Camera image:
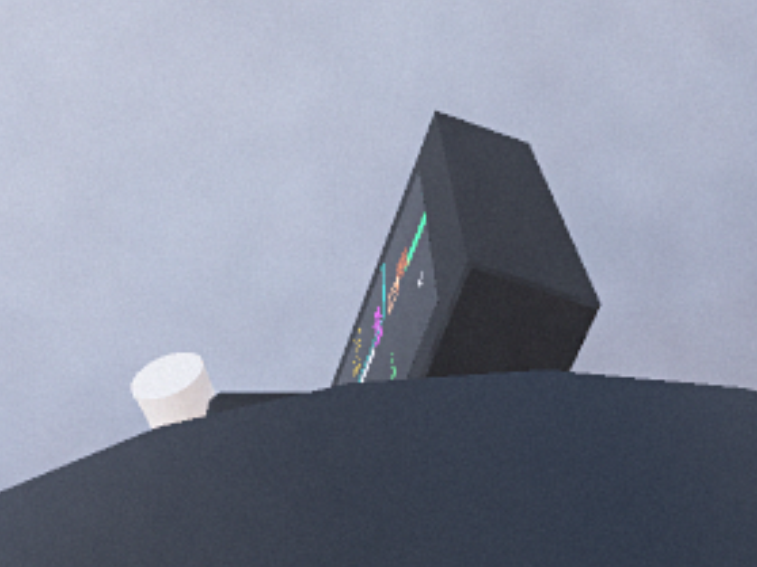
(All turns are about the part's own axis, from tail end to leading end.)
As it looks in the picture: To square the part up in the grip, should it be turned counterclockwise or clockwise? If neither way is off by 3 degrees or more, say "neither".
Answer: counterclockwise

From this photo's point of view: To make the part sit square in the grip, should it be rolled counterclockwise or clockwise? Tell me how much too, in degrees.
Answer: counterclockwise, 19 degrees

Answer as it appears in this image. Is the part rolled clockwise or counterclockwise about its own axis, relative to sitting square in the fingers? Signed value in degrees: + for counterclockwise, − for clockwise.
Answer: -19

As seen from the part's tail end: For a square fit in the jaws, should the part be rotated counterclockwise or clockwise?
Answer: counterclockwise
